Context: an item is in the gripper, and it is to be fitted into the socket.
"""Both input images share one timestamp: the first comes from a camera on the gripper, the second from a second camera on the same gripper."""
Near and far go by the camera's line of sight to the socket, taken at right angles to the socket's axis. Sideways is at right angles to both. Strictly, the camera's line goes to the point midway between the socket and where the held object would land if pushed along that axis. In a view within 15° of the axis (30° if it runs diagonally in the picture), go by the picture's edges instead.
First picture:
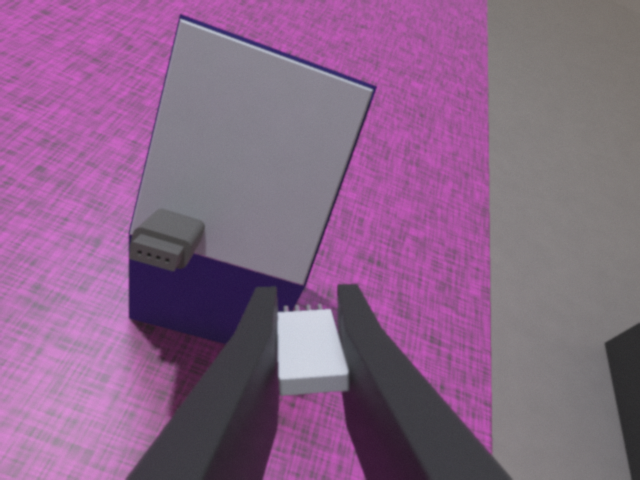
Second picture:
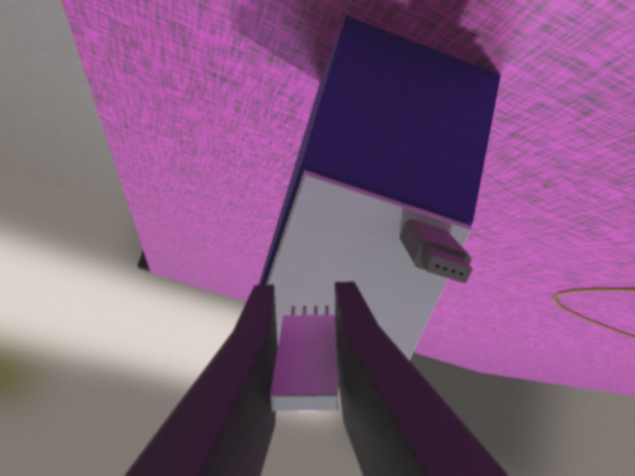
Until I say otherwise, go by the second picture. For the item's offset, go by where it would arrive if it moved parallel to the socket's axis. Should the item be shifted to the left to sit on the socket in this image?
No
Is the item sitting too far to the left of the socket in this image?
Yes
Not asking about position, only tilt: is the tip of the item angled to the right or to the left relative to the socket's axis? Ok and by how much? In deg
right, 3°
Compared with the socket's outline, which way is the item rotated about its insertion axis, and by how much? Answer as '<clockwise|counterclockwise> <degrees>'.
counterclockwise 20
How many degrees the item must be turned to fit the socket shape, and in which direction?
20° clockwise
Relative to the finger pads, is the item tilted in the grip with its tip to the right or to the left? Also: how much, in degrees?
right, 3°
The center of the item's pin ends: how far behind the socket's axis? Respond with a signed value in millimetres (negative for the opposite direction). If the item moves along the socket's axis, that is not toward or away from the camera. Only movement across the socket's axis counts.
-18.1
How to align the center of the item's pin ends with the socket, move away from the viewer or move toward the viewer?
away
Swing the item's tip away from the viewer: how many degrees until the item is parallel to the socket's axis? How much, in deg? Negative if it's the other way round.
1
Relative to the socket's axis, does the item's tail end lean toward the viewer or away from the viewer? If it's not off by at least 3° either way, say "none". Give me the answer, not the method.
none
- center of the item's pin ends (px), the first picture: (302, 306)
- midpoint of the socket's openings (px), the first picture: (153, 256)
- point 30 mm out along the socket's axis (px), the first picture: (113, 304)
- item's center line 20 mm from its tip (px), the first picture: (309, 350)
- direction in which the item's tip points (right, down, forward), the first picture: [-0.09, -0.26, 0.96]
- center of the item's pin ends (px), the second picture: (310, 307)
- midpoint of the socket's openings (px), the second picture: (449, 269)
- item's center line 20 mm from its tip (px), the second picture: (307, 361)
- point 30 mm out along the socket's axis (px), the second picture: (488, 322)
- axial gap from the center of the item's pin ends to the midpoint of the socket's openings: 27.4 mm
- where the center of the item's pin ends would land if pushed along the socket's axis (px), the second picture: (308, 261)
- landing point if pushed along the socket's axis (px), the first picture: (301, 263)
